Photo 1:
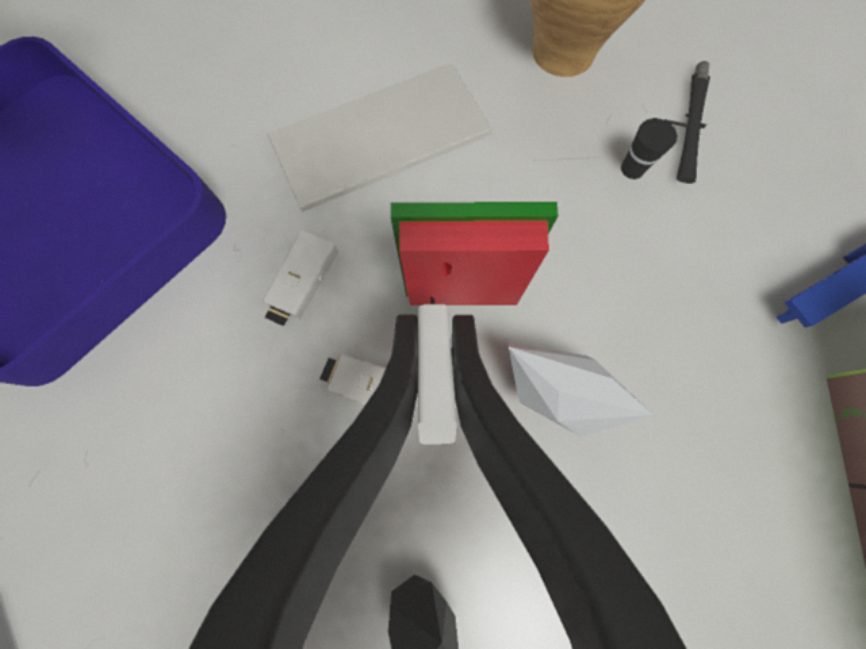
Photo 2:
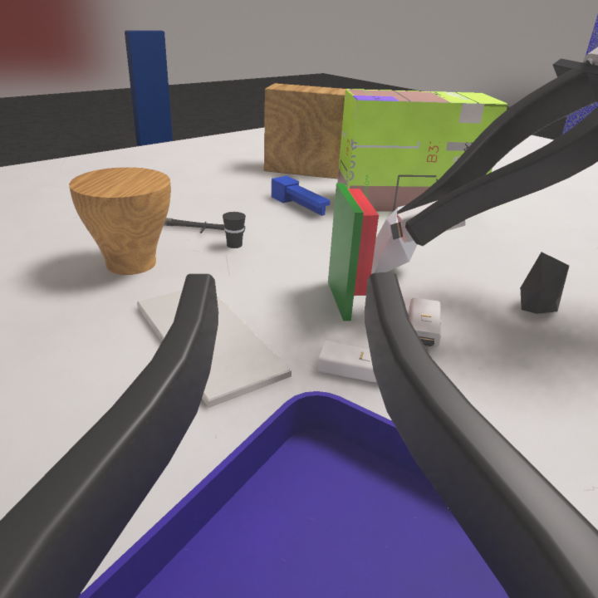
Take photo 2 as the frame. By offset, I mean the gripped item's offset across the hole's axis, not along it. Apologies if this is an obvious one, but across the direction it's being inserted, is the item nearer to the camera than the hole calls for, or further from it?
nearer

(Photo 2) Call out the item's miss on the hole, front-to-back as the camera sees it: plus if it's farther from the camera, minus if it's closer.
-3.9 mm

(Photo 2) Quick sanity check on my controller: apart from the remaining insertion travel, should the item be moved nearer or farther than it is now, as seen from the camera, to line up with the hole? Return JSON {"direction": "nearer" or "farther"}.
{"direction": "farther"}

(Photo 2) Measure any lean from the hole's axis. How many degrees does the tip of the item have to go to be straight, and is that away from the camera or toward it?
6°, toward the camera

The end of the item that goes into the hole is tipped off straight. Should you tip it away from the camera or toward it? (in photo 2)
toward

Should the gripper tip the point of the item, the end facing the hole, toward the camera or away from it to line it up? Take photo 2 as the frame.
Toward the camera

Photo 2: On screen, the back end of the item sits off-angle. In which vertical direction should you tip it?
Down

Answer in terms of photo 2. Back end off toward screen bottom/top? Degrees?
Toward screen top, 17°

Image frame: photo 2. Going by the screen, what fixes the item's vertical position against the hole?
Bring it higher

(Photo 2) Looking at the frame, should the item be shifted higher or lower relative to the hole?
Higher
